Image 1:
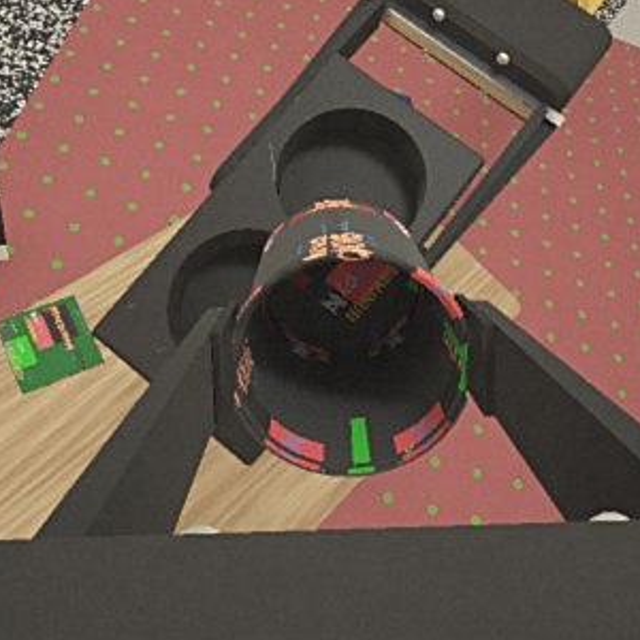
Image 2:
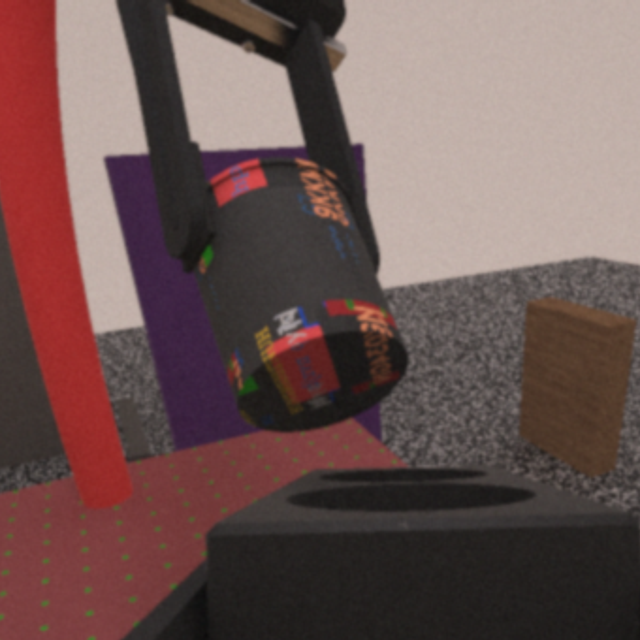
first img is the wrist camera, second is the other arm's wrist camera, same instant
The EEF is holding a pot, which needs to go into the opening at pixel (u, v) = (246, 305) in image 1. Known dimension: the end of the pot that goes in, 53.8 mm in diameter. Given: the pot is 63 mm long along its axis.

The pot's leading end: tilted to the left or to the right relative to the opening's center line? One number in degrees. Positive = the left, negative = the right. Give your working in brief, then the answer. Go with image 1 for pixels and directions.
Leading end at [340, 278]
50 mm back along its center line: [347, 345]
If it were straight, that would be at [347, 244]
The difference has a component of 0.2 px to the right
At about 3.87 px/mm, that's 0.2 / 3.87 = 0.1 mm
Its back end leans asin(0.1 / 50) = 0° that way
So: 0
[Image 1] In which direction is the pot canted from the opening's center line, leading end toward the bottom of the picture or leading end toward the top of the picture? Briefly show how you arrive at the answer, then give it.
Leading end at [340, 278]
50 mm back along its center line: [347, 345]
If it were straight, that would be at [347, 244]
The difference has a component of 97.3 px toward the bottom of the picture
At about 3.84 px/mm, that's 97.3 / 3.84 = 25.3 mm
Its back end leans asin(25.3 / 50) = 30° that way, so its leading end points toward the top of the picture
So: up
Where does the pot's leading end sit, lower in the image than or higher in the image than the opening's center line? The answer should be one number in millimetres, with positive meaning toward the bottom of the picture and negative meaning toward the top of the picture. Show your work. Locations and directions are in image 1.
Leading end at [340, 278], opening at [246, 305]
Gap along the axis ≈ 29.1 mm
Pushed straight in, it lands at [337, 292]
Its miss has a component of 13.3 px toward the top of the picture
Scale that way ≈ 2.68 px/mm
Offset = 13.3 / 2.68 = 5.0 mm
So: -5.0
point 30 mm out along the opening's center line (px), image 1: [237, 293]
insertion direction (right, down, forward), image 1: [-0.01, 0.24, 0.97]
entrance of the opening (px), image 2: [402, 474]
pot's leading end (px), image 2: [325, 387]
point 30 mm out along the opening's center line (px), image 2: [400, 388]
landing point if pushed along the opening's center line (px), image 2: [328, 482]
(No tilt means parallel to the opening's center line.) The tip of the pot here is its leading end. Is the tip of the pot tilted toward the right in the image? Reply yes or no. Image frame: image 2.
yes
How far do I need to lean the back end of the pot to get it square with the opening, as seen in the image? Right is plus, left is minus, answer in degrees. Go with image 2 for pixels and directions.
18°
